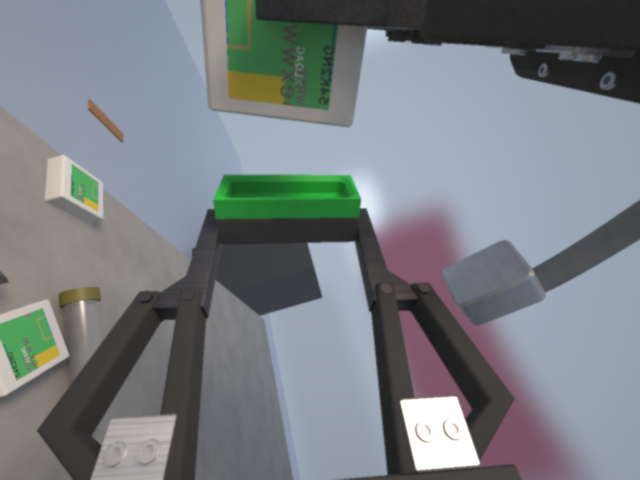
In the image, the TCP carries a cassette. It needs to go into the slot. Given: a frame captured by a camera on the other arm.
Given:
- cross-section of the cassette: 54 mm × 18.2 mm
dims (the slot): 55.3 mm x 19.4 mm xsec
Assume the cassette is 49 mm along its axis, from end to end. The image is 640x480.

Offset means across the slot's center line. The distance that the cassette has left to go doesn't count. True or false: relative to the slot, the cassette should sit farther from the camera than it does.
True

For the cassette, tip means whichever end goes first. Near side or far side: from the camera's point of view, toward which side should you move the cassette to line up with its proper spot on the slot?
Far side

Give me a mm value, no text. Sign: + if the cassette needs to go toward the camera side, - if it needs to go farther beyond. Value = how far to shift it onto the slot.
-4.5

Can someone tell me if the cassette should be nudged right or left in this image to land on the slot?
It should be nudged right.

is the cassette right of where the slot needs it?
no

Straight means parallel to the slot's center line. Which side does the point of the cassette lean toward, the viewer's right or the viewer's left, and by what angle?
The viewer's left, 4°

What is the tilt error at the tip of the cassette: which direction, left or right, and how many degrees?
Left, 4°

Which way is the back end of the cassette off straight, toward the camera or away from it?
Away from the camera, by 4°.

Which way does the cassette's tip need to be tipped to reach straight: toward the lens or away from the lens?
Away from the lens, by 4°.
